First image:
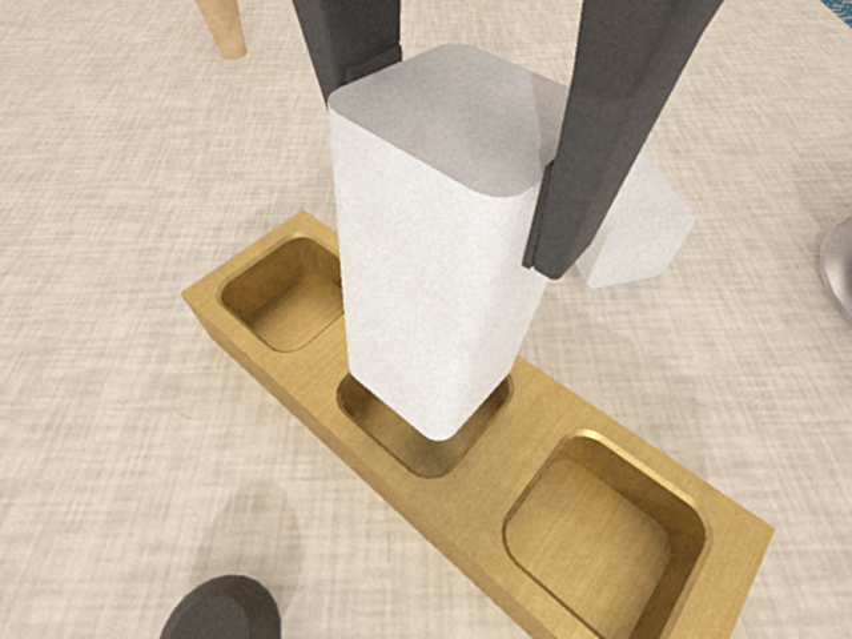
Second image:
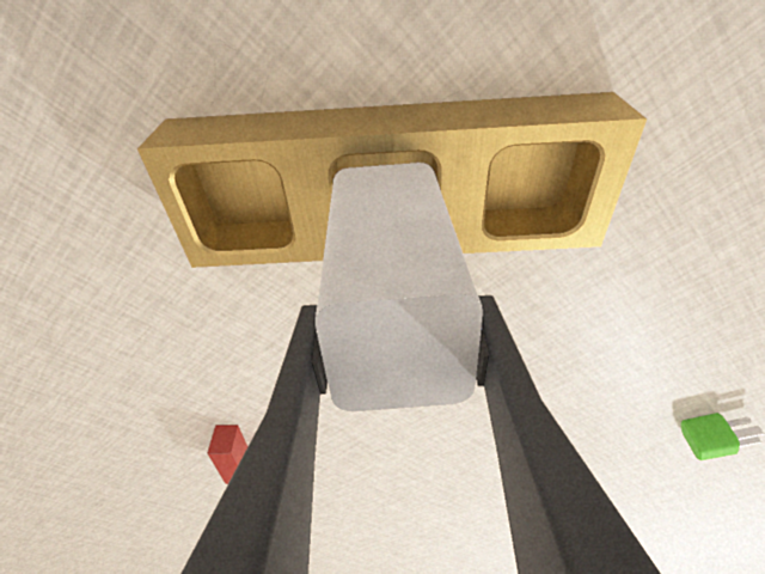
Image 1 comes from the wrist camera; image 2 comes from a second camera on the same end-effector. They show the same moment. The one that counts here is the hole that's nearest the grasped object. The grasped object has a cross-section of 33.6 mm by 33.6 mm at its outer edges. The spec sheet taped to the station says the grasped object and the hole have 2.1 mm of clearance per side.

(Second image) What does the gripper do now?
Tilt the grasped object's back end 6 deg further from the camera, pivoting on its tip. Move the grasped object 2.8 mm further from the camera. Then guide it straight in.
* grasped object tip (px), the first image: (431, 363)
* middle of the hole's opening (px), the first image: (425, 389)
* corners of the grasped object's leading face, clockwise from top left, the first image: (340, 365), (424, 295), (519, 361), (440, 448)
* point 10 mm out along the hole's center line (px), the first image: (425, 371)
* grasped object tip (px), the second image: (386, 212)
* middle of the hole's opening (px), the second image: (386, 203)
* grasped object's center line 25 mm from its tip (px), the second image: (390, 250)
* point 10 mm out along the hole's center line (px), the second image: (387, 218)
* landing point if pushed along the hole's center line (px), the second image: (385, 196)
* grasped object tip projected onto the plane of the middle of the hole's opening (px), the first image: (431, 382)
